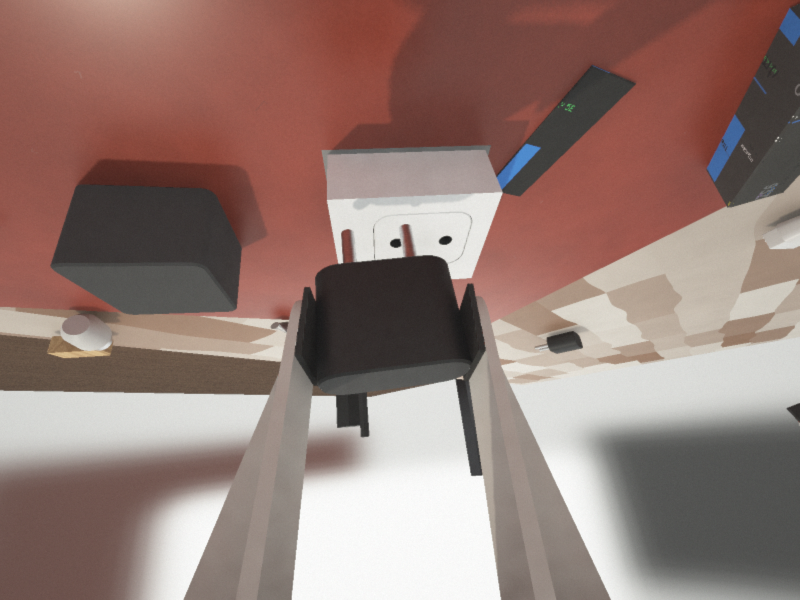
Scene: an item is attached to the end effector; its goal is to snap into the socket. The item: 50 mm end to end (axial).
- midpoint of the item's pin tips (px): (376, 229)
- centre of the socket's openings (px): (421, 241)
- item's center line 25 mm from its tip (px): (385, 295)
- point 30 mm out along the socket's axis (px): (434, 308)
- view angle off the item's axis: 49 degrees
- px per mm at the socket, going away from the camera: 1.7
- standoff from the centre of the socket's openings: 7.5 mm
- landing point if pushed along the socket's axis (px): (374, 213)
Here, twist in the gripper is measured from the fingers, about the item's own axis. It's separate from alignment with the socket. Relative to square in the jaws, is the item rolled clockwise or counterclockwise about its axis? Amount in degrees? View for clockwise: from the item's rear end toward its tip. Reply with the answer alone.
0 degrees
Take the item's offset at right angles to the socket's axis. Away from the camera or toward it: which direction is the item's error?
Toward the camera.
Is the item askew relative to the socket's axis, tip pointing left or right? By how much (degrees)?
1 degree left
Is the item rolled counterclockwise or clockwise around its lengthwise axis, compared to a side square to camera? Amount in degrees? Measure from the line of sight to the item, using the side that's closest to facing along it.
3 degrees clockwise
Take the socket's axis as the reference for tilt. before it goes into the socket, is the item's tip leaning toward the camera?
yes
